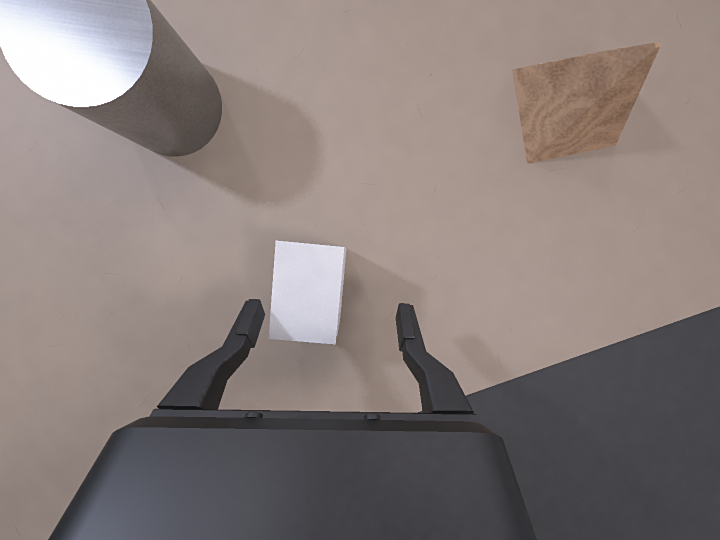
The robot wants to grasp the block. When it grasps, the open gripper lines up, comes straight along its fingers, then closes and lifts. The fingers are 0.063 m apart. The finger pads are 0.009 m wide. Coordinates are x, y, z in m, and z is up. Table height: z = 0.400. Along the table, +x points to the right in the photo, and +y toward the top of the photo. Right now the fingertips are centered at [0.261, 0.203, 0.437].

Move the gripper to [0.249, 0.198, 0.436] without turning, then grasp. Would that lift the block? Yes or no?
Yes

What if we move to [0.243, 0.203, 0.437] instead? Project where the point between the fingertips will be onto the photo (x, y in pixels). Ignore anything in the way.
[290, 308]
